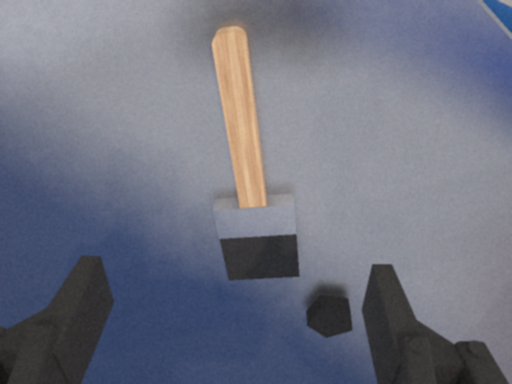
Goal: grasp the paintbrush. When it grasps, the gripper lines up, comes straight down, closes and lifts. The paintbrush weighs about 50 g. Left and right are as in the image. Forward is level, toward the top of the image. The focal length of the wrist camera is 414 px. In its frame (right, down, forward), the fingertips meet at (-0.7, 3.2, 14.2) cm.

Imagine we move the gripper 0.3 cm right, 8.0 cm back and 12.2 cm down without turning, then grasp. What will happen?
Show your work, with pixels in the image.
Open fingertips: (193, 227) and (321, 230)
Their height above the table: 1.6 cm
Way in: clear.
Between the pads: nothing. They close 0.3 cm short of it.
Answer: The fingers miss it, and close on air.
